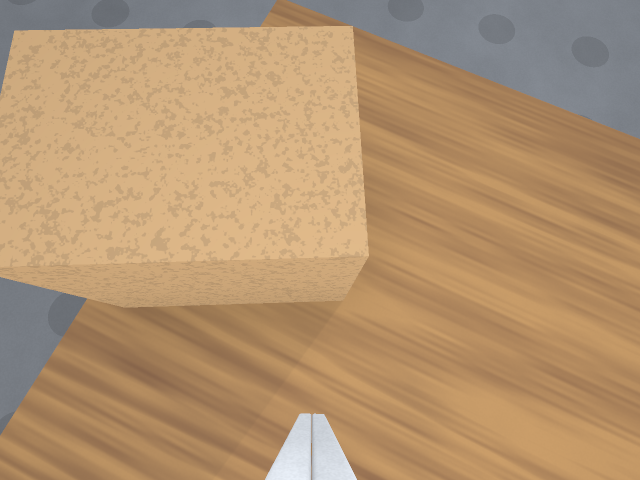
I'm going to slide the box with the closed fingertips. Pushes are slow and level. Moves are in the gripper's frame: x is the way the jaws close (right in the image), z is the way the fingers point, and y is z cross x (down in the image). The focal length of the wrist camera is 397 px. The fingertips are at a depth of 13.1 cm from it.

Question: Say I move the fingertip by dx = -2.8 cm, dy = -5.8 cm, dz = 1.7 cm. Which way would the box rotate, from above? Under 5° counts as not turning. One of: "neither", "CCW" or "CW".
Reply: neither
